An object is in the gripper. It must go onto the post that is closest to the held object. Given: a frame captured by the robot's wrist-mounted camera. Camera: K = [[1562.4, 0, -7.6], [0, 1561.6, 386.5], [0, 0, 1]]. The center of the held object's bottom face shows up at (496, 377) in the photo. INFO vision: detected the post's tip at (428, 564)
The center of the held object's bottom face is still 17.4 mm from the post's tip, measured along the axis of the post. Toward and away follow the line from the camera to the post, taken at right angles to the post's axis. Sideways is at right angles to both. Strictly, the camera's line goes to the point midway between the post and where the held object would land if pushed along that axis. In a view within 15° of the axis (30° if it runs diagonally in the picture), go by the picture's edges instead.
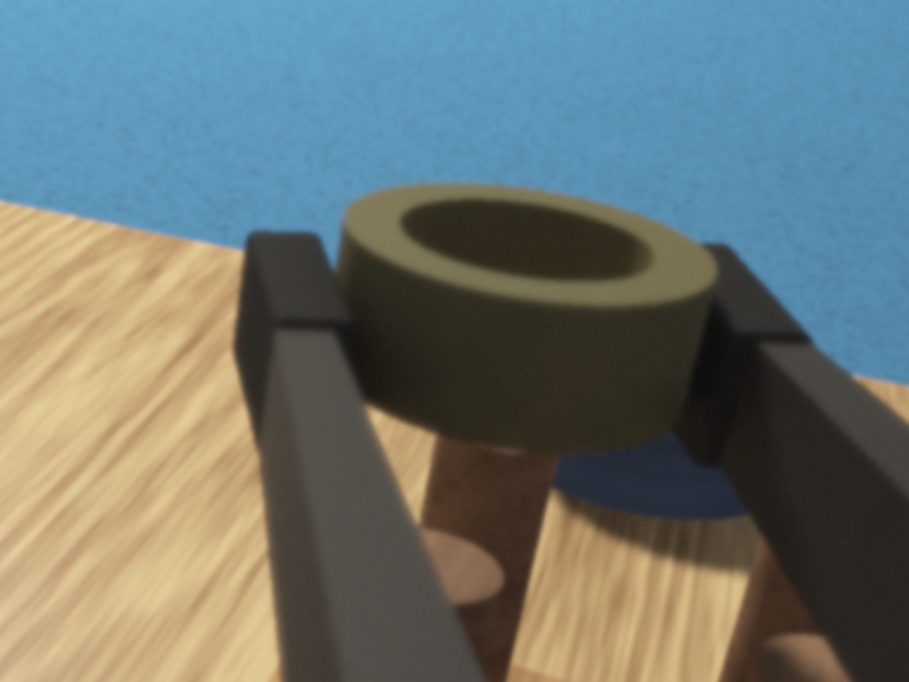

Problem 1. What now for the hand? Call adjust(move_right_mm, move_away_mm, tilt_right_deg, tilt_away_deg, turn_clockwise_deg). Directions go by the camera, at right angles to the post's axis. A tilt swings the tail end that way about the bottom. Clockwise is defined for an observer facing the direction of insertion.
adjust(-2.1, 1.1, 0, 0, 0)
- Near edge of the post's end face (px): (421, 599)
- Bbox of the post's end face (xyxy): [356, 528, 502, 603]
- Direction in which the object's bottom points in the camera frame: [-0.05, 0.90, 0.42]
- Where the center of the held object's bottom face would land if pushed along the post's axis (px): (454, 576)
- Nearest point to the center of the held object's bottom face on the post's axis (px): (468, 366)
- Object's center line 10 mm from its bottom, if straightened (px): (522, 250)
